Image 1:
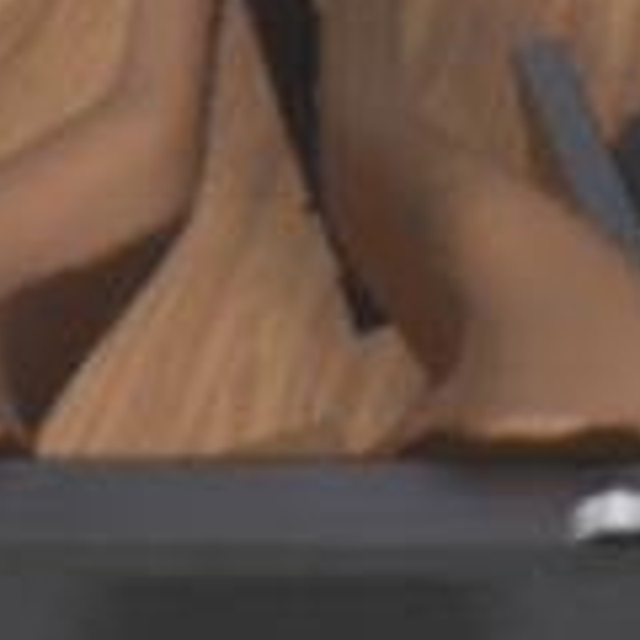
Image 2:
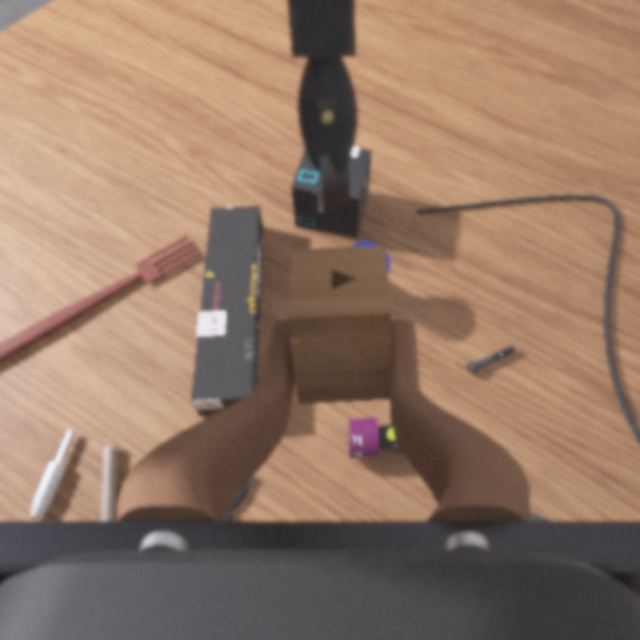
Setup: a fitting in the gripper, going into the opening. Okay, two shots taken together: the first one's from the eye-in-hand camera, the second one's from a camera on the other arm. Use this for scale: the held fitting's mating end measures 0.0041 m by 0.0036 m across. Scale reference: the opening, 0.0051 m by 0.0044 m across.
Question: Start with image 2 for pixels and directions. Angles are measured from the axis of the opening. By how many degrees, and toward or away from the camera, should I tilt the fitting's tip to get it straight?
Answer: 11.1 degrees, away from the camera.
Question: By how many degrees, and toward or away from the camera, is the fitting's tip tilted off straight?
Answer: 11.1 degrees, toward the camera.
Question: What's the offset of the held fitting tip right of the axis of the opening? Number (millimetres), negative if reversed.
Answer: -0.5
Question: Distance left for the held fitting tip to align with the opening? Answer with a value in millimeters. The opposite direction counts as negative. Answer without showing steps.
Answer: -0.5
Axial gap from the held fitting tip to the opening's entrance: 23.6 mm
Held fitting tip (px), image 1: [376, 316]
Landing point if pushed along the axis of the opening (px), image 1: [378, 502]
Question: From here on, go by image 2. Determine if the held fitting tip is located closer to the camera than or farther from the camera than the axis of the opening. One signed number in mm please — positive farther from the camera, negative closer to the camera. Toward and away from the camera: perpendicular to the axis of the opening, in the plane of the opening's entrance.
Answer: -9.0
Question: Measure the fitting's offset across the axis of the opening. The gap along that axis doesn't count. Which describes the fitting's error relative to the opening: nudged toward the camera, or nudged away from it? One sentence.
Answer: It's nudged toward the camera.
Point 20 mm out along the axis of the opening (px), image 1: [266, 378]
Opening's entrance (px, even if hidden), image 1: [275, 533]
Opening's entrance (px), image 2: [339, 279]
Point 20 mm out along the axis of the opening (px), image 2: [334, 185]
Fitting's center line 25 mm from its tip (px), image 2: [322, 10]
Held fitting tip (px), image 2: [332, 203]
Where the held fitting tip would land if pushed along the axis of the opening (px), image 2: [338, 321]
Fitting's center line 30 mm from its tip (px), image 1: [296, 60]
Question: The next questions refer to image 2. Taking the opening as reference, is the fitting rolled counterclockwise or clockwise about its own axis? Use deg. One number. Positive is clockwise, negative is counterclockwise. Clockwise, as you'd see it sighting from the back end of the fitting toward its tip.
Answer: 0.2
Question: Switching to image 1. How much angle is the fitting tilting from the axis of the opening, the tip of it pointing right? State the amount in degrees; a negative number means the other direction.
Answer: 10.6
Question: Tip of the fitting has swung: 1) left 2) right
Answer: 2
